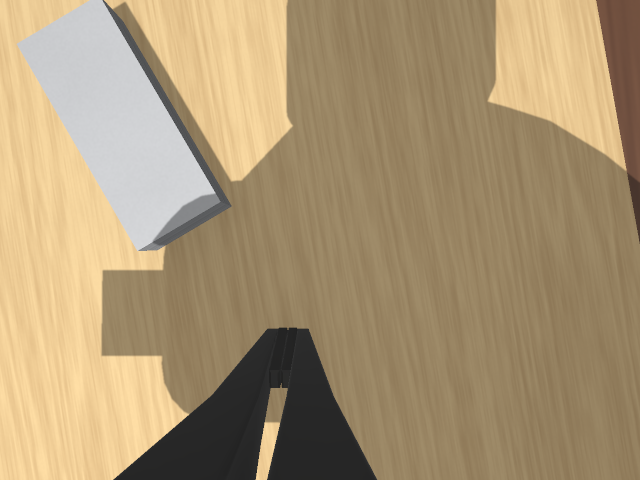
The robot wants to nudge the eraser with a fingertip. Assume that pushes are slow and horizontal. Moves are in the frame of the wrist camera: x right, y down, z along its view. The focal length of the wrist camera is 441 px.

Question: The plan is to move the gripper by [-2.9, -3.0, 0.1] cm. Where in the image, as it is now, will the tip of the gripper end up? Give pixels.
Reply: [178, 221]

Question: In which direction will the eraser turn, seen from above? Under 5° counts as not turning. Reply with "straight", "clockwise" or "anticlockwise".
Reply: straight
